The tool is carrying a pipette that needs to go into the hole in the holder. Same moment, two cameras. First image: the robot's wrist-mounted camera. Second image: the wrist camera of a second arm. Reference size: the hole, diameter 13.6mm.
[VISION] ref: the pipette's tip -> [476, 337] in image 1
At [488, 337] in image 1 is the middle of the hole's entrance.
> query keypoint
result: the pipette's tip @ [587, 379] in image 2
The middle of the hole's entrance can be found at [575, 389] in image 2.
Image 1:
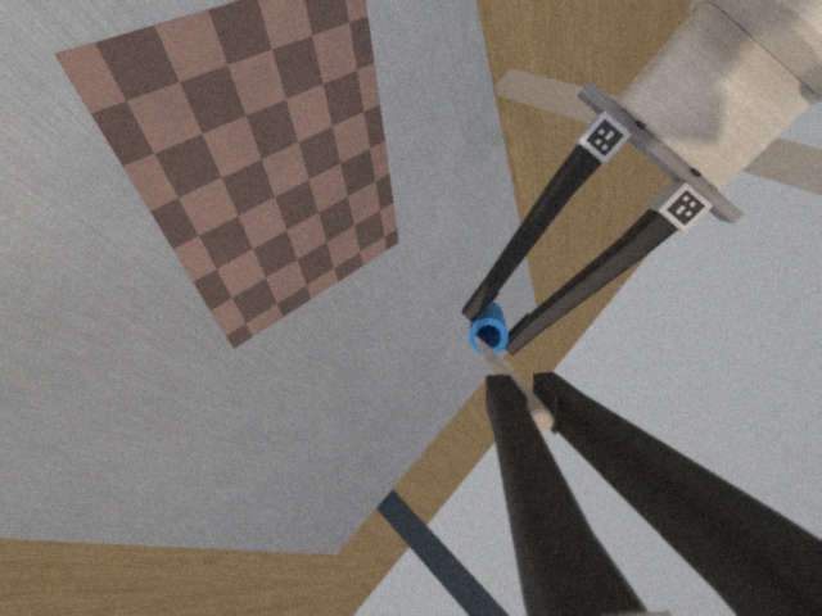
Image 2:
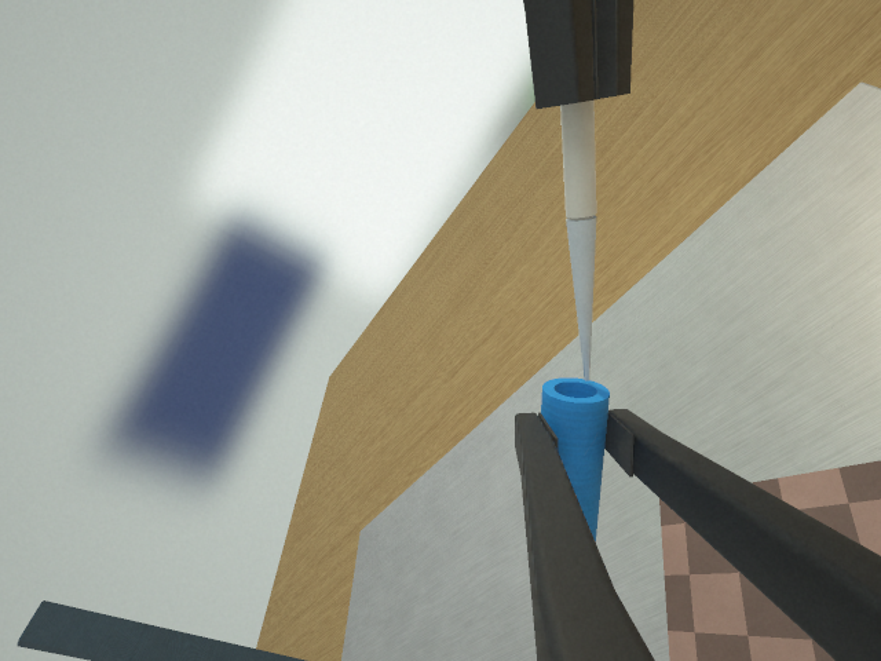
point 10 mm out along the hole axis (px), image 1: [488, 341]
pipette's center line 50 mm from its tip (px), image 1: [498, 366]
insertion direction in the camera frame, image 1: [0.15, -0.19, 0.97]
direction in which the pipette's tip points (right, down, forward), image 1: [-0.05, -0.19, 0.98]
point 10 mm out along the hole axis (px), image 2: [577, 360]
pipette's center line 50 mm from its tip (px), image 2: [581, 231]
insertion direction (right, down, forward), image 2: [0.01, 0.96, 0.27]
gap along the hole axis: 1.6 mm
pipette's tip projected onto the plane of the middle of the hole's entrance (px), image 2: [586, 384]
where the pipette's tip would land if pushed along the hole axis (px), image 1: [476, 336]

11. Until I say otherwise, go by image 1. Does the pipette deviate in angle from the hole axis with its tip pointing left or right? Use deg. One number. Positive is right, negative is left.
-11

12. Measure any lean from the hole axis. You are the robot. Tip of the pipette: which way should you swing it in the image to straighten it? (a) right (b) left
a

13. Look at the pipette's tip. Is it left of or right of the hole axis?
left

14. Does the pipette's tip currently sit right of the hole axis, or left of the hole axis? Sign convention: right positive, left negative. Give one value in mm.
-6.7
